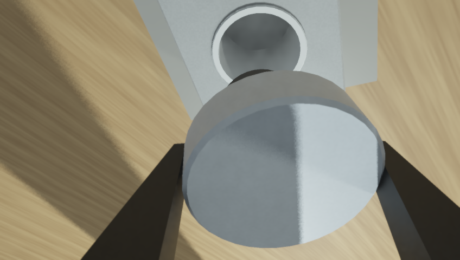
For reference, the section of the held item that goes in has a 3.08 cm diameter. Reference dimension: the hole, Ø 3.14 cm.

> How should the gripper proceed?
Swing the held item's tail end 8 degrees left and 6 degrees to the far side, pivoting on its leading end. Move the held item 1.2 mm right. Then push it straight in.
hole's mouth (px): (259, 53)
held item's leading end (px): (258, 104)
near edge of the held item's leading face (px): (255, 69)
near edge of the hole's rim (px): (256, 13)
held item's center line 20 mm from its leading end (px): (271, 144)
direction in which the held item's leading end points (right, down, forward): [-0.08, -0.56, 0.82]
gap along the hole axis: 33.2 mm
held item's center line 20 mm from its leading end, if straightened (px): (261, 151)
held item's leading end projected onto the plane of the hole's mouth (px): (255, 53)
